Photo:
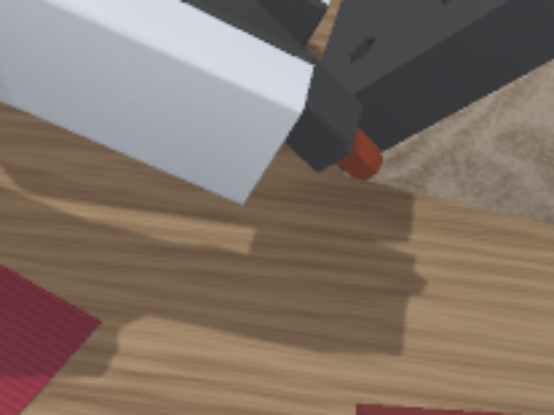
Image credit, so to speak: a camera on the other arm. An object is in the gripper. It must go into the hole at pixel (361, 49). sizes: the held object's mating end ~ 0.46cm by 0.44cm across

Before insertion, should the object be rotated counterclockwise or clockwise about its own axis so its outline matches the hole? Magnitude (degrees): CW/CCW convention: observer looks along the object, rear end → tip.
Unclear from this view: probably between 17° clockwise and 15° counterclockwise. I'd look again from closer, or from another side.

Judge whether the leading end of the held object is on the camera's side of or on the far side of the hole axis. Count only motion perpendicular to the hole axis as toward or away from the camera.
Camera's side

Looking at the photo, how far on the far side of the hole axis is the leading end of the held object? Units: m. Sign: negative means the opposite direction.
-0.0319

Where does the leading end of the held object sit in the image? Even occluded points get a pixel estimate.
[372, 169]

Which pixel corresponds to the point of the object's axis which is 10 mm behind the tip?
[316, 115]

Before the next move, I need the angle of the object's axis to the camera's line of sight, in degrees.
63°

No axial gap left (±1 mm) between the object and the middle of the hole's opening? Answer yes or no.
Yes

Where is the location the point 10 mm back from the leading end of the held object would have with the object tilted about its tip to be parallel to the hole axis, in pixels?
[316, 113]

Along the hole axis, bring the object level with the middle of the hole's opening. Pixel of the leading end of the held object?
[373, 170]

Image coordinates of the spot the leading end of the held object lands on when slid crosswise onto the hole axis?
[360, 48]
